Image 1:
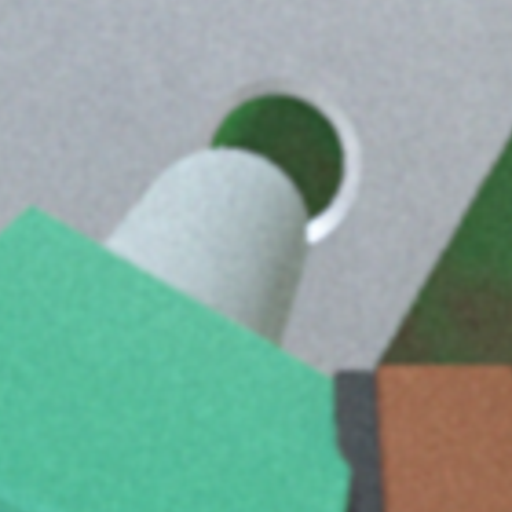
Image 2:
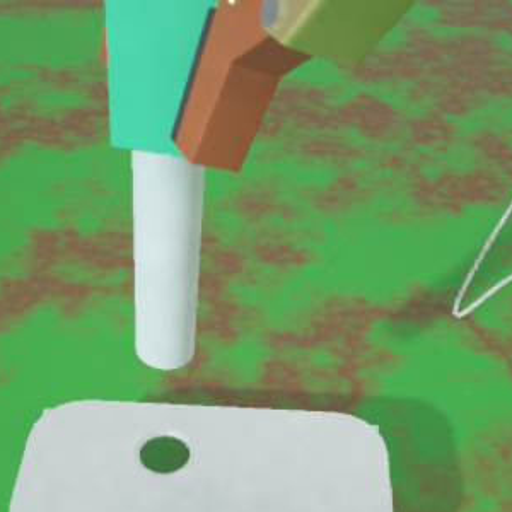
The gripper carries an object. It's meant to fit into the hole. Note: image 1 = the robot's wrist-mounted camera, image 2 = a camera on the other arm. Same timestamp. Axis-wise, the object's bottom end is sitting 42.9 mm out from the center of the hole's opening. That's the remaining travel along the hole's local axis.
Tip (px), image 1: (224, 235)
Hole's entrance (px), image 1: (276, 164)
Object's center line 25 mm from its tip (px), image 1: (187, 304)
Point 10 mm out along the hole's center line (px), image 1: (274, 175)
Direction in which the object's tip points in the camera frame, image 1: [0.07, -0.34, 0.94]
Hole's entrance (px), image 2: (164, 452)
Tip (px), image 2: (165, 348)
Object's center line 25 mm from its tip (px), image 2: (166, 268)
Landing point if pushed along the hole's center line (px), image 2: (173, 458)
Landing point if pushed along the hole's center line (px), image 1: (244, 177)
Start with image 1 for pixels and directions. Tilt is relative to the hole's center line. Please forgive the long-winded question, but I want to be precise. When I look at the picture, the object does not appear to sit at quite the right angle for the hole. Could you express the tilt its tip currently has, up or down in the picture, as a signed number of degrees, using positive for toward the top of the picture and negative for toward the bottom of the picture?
+3°
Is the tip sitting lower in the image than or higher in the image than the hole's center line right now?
Lower
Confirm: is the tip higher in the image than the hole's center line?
No
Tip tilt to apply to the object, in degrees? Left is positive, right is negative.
+3°
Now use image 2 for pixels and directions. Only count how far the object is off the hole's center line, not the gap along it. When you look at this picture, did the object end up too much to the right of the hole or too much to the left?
right
